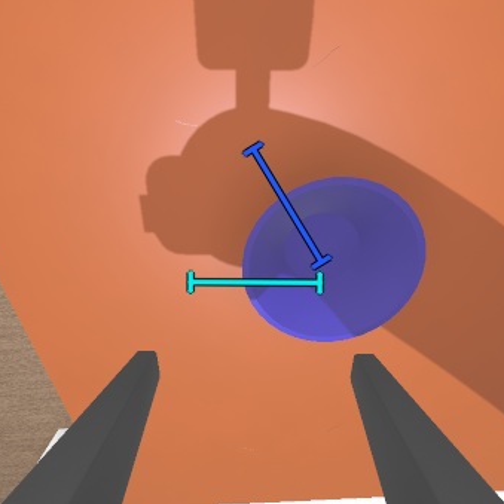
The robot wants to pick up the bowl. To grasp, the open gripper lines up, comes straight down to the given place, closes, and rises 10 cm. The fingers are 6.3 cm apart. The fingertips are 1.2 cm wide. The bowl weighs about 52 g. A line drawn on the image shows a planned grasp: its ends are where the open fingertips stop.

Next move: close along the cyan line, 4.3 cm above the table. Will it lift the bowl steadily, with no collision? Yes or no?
No
